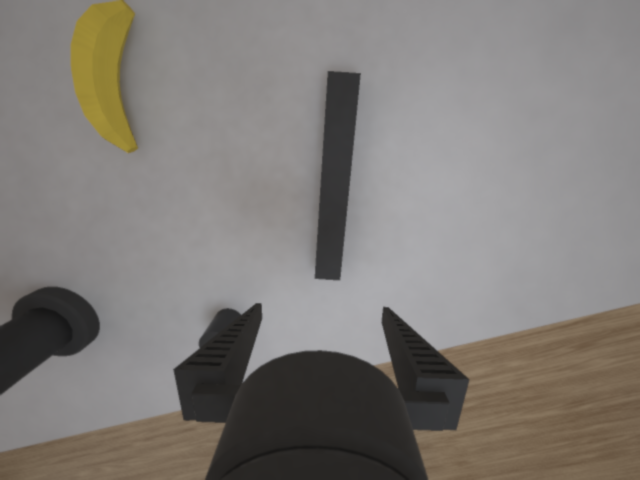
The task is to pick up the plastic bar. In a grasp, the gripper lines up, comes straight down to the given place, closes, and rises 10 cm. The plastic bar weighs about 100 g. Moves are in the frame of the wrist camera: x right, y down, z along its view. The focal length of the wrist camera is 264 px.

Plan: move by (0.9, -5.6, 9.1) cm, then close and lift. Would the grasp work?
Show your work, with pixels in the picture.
Open fingertips: (290, 234) and (370, 236)
Their height above the table: 1.4 cm
Way in: clear.
The fingers overlap it by 0.7 cm from their tips.
Width at the pads: 2.8 cm
Once gripped, the pads press on it head-on.
Weight: about 100 g
Center of mass: (334, 187), 4.9 cm horizontally from the middle of where it's gripped
The pads can hold that.
Answer: Yes.

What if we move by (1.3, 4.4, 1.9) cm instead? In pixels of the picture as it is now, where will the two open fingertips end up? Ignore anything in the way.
(283, 361) and (392, 364)

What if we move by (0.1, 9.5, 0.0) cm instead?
(264, 446) and (384, 451)
